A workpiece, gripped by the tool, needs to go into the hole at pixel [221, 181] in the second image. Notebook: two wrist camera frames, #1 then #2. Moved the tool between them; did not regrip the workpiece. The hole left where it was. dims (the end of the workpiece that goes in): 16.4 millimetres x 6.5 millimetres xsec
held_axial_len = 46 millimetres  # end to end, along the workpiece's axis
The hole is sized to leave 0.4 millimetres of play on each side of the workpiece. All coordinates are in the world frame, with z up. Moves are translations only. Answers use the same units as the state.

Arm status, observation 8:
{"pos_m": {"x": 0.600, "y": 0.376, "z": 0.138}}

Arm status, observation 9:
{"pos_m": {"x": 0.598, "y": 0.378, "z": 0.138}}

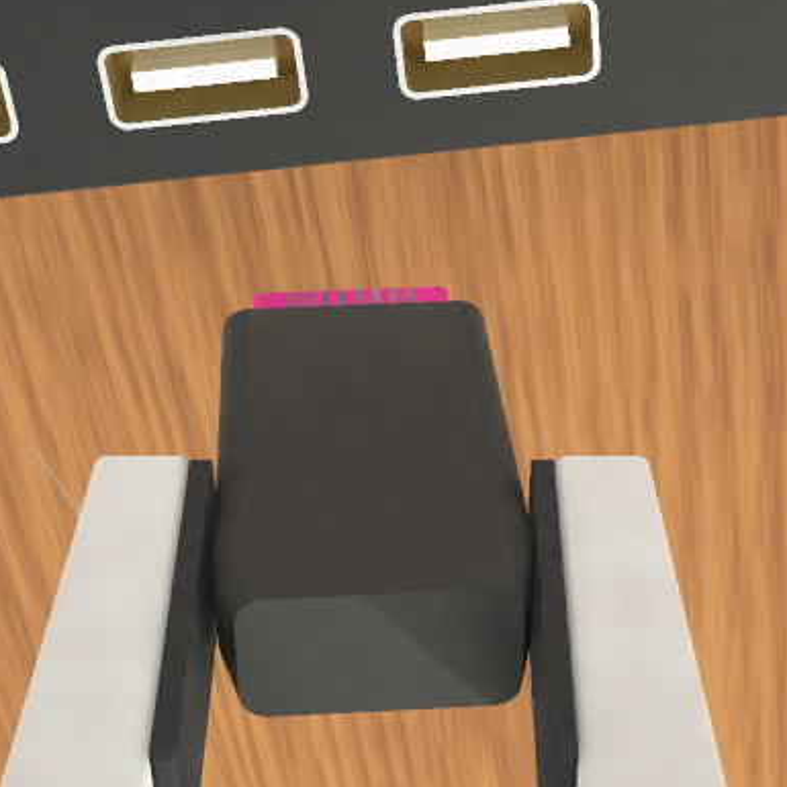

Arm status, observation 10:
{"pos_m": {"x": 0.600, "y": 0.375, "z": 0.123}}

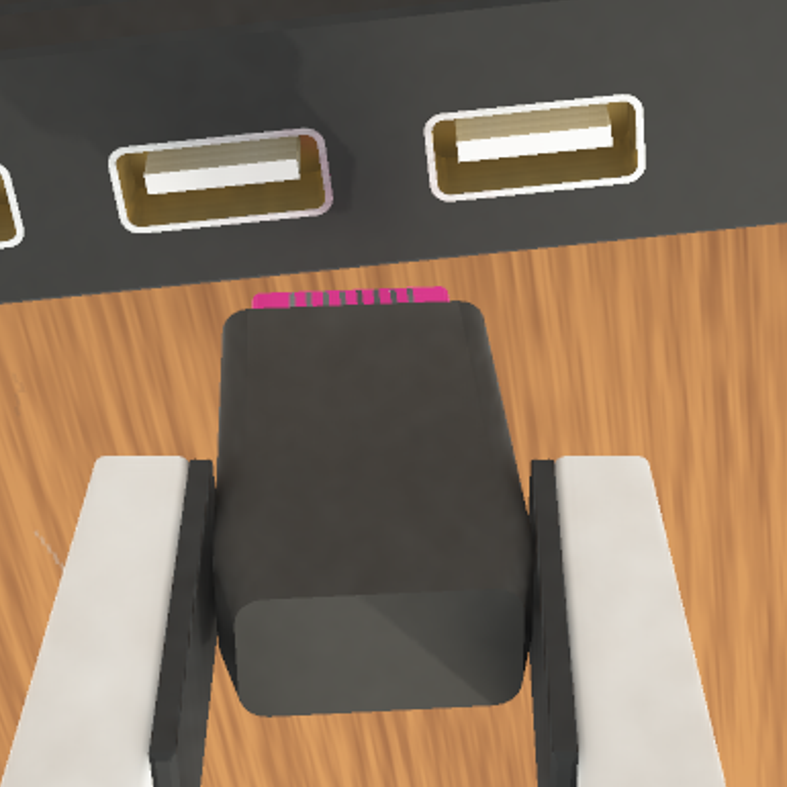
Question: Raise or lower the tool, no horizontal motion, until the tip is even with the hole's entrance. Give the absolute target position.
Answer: {"x": 0.600, "y": 0.375, "z": 0.115}
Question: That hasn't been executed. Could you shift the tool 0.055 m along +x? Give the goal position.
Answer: {"x": 0.655, "y": 0.375, "z": 0.123}
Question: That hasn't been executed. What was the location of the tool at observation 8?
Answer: {"x": 0.600, "y": 0.376, "z": 0.138}
